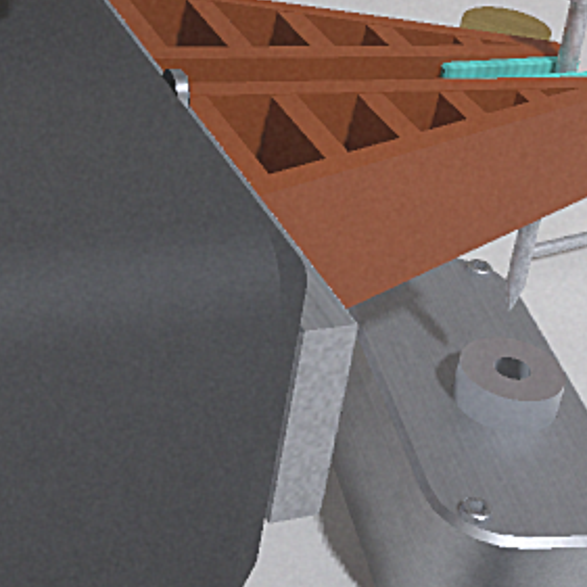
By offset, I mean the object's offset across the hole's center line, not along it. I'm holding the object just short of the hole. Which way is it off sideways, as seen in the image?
Left.

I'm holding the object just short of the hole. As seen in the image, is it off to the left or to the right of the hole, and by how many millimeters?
To the left, 2 mm

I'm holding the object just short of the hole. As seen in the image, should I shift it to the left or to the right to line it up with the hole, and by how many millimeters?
To the right, 2 mm

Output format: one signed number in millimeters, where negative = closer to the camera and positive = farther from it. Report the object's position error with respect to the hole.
1
